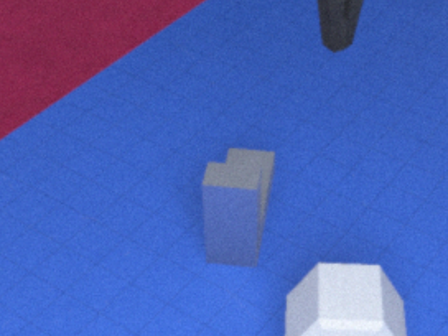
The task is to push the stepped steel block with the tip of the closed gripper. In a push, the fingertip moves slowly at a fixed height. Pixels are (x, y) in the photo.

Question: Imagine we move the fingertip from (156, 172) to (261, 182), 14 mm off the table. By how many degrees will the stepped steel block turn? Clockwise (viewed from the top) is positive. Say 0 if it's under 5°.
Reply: 35
